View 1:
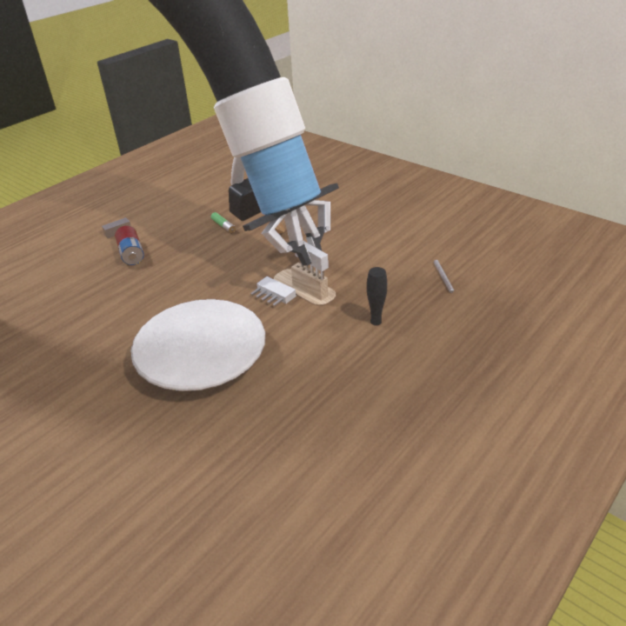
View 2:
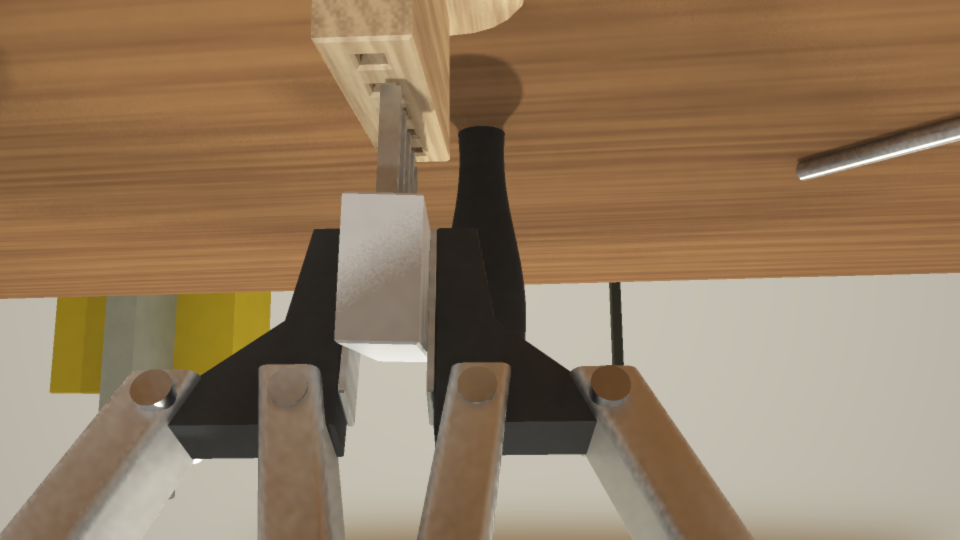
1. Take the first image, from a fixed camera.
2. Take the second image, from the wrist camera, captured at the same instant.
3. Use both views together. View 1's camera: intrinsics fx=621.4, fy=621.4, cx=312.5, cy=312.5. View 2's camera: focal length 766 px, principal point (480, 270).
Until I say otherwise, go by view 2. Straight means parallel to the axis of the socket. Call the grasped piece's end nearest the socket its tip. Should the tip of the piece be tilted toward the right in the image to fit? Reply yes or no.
no

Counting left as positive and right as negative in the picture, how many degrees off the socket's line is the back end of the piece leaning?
1.7°
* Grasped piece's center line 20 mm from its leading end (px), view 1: (311, 256)
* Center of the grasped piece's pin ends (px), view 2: (402, 134)
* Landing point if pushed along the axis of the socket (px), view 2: (402, 126)
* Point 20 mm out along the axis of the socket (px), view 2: (393, 261)

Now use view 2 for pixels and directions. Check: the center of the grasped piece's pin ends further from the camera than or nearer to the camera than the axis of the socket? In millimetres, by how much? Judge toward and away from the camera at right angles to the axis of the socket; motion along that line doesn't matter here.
4.7 mm further

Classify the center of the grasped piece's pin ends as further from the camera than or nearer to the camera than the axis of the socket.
Further

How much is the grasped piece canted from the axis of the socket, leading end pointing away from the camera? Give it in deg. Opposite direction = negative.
-0.3

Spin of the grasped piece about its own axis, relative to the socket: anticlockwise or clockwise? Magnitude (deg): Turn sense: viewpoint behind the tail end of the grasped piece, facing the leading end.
4.3° clockwise
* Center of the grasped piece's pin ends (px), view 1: (312, 272)
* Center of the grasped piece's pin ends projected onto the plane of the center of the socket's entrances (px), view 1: (312, 273)
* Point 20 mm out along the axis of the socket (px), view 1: (308, 256)
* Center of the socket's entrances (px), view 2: (394, 113)
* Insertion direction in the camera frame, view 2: [-0.01, -0.99, 0.17]
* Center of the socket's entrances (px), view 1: (309, 272)

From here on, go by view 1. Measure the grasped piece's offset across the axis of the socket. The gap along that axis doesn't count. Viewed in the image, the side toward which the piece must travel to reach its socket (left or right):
Left

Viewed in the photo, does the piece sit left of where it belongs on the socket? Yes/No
No

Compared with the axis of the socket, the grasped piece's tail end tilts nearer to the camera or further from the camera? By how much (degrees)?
1.2° nearer
